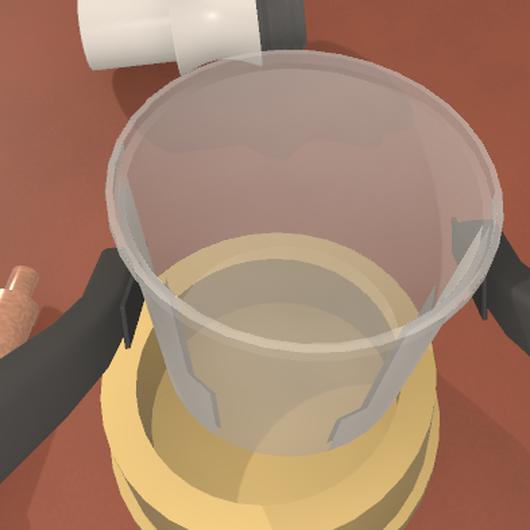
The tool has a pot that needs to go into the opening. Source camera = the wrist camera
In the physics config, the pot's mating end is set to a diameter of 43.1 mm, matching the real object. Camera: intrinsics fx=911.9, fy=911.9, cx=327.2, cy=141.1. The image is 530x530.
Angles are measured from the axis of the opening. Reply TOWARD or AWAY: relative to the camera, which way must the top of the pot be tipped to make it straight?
TOWARD
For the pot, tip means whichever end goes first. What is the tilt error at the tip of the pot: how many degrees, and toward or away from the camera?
2° toward the camera
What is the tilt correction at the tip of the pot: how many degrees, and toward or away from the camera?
2° away from the camera
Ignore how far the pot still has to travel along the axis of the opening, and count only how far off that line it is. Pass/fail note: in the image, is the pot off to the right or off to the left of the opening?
Off to the right
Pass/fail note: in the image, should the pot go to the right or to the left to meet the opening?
To the left
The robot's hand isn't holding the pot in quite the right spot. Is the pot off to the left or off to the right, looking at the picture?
It's off to the right.
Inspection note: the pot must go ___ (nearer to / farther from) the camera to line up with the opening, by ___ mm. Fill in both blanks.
Farther from, 0.8 mm
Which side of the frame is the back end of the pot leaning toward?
Right
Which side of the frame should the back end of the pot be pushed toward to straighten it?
Left
